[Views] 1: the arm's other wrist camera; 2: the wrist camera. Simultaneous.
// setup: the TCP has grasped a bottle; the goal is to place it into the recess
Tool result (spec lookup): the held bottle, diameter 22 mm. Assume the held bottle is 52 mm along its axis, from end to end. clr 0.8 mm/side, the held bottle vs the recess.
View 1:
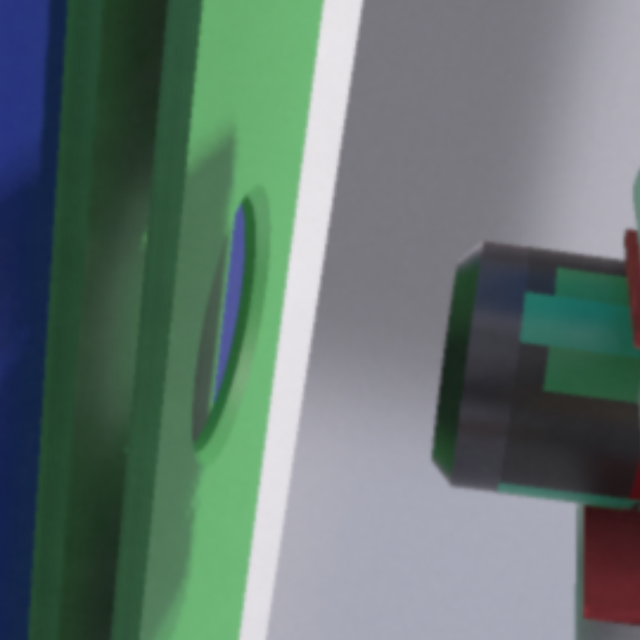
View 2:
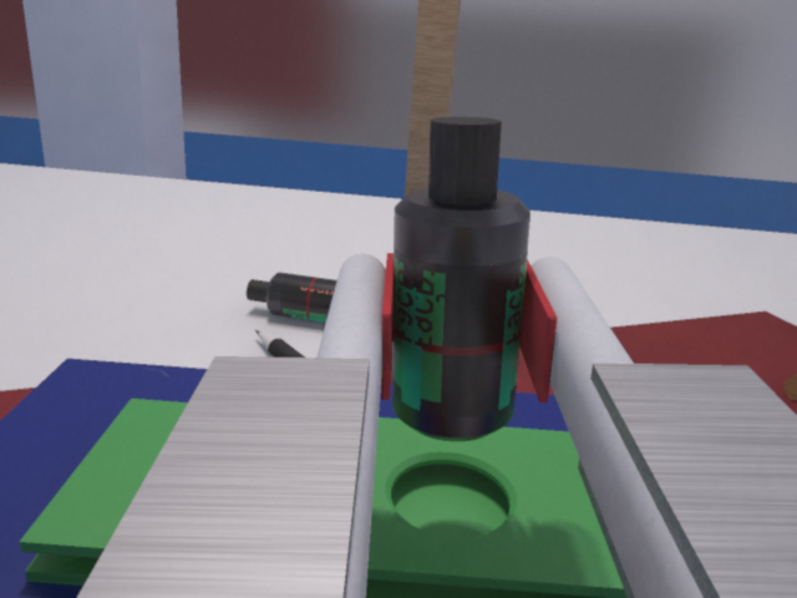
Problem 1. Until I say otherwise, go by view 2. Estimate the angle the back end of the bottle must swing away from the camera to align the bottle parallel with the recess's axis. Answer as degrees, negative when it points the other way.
-1

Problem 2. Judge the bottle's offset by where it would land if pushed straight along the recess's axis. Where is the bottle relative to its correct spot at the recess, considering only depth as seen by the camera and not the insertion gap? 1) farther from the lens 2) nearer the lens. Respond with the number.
2

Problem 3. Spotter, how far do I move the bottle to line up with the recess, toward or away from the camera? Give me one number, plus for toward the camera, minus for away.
-2.8 mm

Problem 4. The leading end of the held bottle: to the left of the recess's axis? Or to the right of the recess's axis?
left

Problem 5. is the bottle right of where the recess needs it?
no

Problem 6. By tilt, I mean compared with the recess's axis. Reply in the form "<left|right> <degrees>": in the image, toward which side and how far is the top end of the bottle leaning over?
left 3

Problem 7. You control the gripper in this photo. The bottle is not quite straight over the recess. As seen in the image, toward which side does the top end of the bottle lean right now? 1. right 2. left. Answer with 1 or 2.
2
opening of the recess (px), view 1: (234, 326)
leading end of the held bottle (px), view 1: (445, 360)
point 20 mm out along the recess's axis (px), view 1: (453, 369)
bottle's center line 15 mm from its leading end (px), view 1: (612, 383)
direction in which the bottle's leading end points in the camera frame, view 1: [-0.99, -0.13, -0.07]
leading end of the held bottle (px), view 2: (452, 414)
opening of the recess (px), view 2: (450, 491)
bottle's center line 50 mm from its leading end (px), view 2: (465, 133)
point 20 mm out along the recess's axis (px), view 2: (461, 403)
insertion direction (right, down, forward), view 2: [-0.07, 0.92, 0.38]
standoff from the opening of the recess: 19.2 mm
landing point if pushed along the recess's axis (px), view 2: (442, 499)
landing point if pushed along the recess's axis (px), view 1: (229, 318)

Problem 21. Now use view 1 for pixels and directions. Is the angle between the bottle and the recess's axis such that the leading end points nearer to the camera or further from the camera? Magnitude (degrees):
0 degrees
